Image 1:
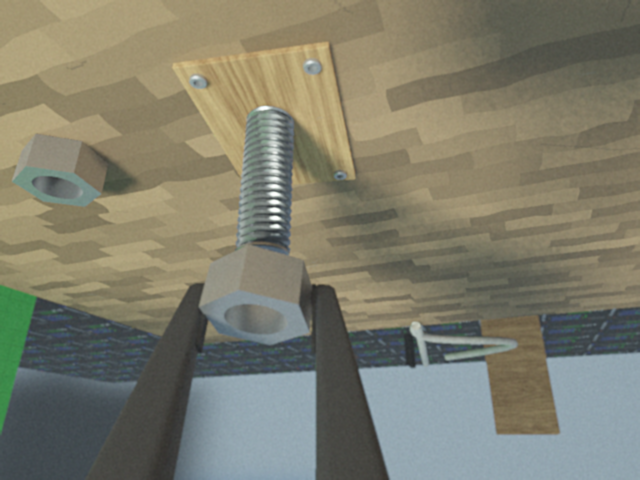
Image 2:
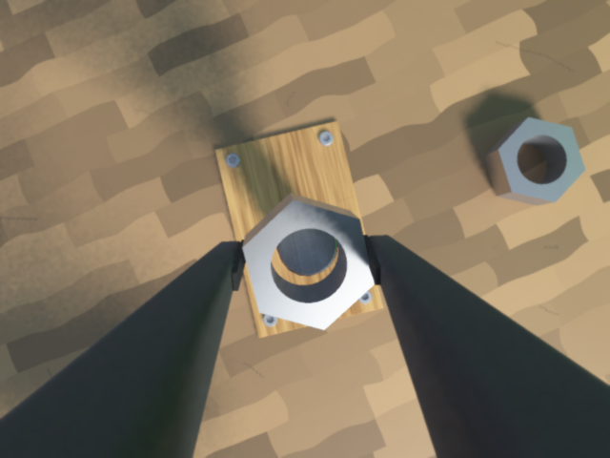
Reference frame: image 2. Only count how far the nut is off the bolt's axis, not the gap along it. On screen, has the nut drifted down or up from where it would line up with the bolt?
Down
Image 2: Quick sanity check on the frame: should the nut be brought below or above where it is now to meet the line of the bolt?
Above
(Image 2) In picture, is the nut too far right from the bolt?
No
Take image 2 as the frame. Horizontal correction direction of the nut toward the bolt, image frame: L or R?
R
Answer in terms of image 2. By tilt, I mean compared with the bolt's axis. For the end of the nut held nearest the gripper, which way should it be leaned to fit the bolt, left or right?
left
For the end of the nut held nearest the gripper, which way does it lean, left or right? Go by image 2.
right
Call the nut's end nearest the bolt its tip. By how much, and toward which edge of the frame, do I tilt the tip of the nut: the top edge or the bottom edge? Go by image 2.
12.9° toward the bottom edge
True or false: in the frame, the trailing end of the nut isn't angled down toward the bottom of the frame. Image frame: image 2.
False
